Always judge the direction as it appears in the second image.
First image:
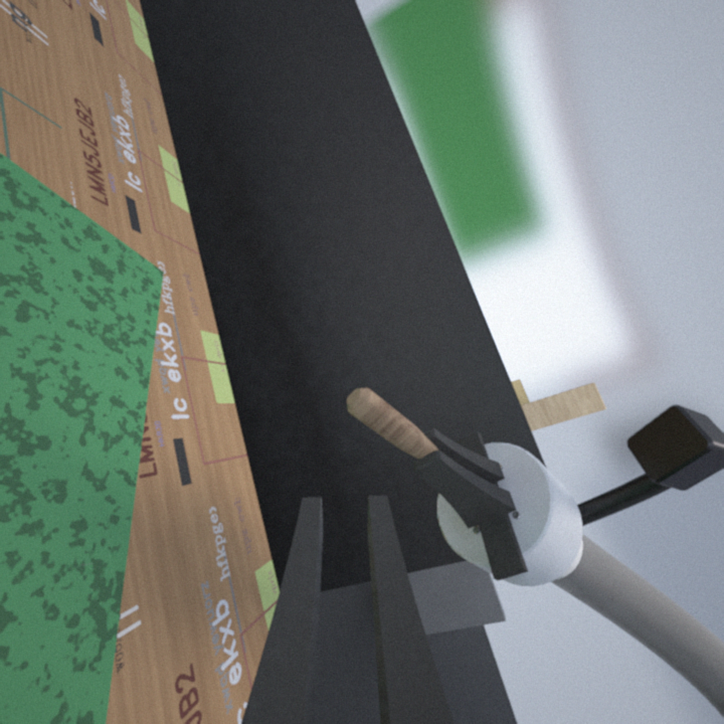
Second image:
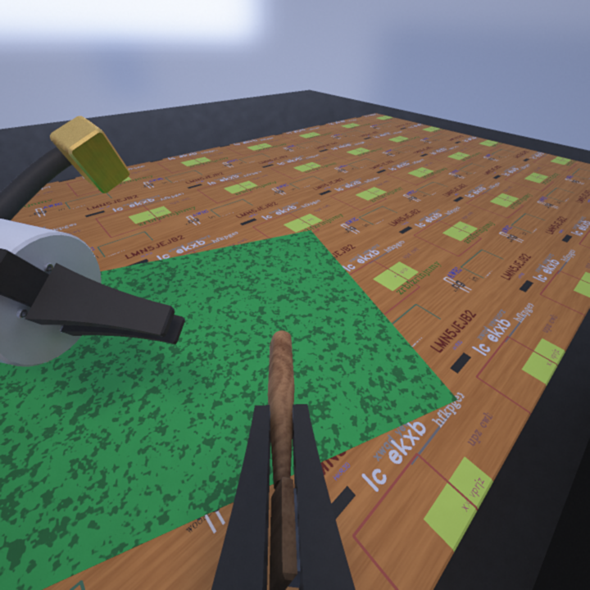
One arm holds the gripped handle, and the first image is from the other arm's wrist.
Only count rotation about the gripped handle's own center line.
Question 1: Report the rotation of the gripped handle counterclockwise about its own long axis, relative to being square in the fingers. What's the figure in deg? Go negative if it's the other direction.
-19.5

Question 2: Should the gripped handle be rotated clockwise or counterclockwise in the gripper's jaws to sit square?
counterclockwise
